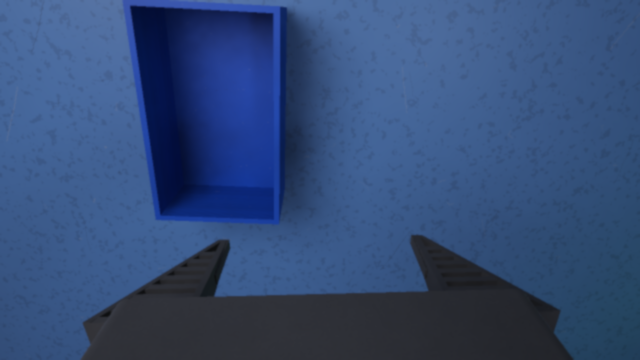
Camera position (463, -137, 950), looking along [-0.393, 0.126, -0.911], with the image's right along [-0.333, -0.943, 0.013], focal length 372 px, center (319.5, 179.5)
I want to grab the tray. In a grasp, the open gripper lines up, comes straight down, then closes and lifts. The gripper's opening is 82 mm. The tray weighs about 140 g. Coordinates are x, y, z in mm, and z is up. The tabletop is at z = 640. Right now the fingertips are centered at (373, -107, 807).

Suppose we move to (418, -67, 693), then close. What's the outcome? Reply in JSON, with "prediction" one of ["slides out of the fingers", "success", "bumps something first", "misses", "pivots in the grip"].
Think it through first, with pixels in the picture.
Open fingertips: (184, 116) and (301, 113)
Their height above the table: 53 mm
Way in: clear.
The fingers overlap it by 7 mm from their tips.
Width at the pads: 3 mm
Once gripped, the pads press on it head-on.
Weight: about 140 g
Center of mass: (222, 112), 46 mm horizontally from the middle of where it's gripped
The pads can hold that.
Answer: {"prediction": "success"}

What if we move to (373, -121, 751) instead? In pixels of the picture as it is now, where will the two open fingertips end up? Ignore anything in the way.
(271, 182) and (411, 178)

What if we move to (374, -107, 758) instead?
(246, 192) and (389, 189)
